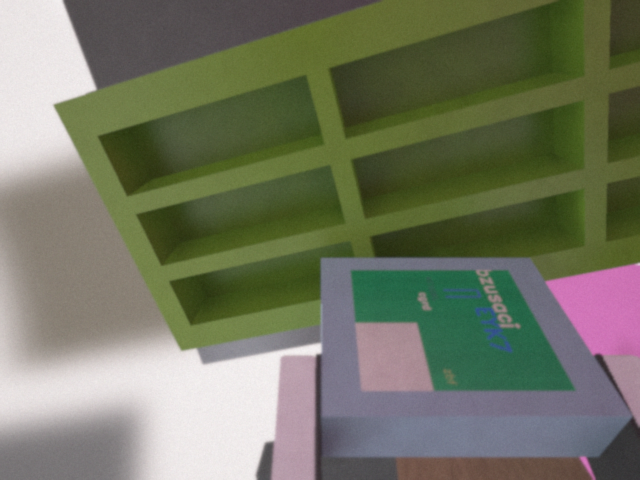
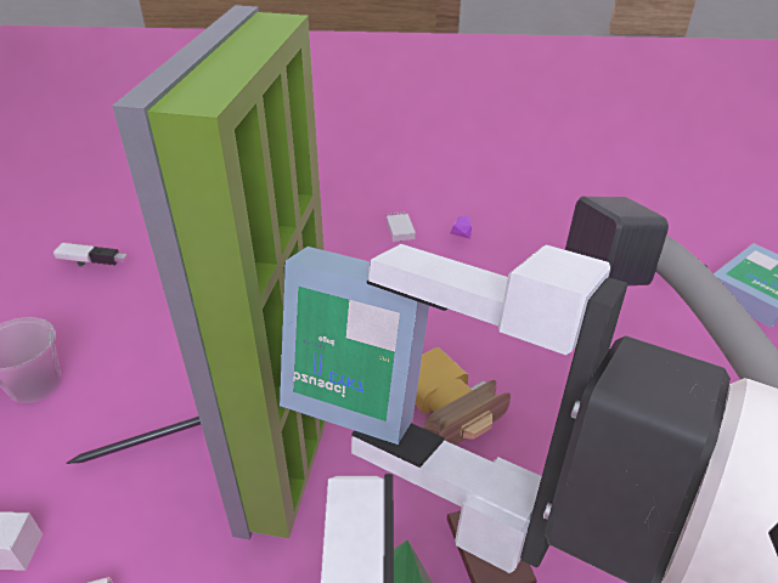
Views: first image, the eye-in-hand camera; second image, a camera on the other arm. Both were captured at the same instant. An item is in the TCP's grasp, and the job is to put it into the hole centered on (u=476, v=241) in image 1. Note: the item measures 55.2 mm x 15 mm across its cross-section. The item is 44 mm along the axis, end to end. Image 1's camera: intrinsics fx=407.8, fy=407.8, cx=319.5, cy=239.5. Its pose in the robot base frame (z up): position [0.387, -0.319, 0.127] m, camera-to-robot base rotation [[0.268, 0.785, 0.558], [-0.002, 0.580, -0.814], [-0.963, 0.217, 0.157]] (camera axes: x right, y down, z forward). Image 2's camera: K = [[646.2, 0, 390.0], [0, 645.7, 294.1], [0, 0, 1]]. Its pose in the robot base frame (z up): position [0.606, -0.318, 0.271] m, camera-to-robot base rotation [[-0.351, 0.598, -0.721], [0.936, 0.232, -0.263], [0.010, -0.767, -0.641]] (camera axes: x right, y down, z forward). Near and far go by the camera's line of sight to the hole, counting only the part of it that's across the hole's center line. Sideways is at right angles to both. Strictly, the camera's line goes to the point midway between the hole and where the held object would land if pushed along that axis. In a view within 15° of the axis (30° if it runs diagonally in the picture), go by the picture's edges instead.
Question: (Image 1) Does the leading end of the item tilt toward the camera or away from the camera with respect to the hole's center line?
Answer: toward
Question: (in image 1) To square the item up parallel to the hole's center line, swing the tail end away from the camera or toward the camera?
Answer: toward
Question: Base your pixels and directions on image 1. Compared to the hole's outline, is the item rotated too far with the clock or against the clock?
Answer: with
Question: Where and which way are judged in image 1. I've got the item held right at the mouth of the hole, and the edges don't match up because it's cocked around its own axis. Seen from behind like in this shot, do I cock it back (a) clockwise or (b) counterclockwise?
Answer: b
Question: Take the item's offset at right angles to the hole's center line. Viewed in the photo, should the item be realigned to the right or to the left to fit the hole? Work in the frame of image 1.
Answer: Right
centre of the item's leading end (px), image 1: (421,278)
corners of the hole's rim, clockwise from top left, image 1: (369,236), (584,188), (584,246), (381,287)
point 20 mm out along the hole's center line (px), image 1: (500,277)
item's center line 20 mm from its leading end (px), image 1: (438,335)
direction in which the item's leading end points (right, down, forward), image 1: [0.00, -0.60, 0.80]
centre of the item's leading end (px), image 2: (293,327)
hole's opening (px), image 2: (279,353)
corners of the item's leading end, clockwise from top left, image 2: (285,260), (307,246), (299,384), (279,405)
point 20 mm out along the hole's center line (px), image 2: (332,360)
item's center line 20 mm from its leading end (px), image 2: (346,343)
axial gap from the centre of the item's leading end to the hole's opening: 7.9 mm
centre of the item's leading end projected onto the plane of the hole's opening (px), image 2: (271,325)
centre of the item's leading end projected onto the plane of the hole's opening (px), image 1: (416,265)
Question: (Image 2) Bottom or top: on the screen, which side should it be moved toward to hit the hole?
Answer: bottom
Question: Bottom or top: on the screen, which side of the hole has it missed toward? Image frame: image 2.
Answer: top
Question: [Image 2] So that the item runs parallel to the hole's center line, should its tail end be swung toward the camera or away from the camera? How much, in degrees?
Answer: 8.4° away
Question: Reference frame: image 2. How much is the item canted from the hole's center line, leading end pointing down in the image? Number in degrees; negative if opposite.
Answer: -8.2
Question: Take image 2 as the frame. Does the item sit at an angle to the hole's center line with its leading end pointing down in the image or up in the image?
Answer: up
